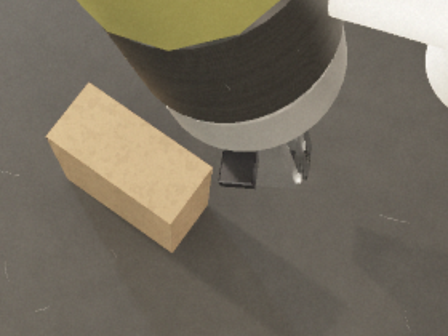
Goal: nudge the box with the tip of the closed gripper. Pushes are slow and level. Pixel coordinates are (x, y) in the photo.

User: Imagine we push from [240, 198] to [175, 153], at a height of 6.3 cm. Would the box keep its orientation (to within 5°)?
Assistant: No.
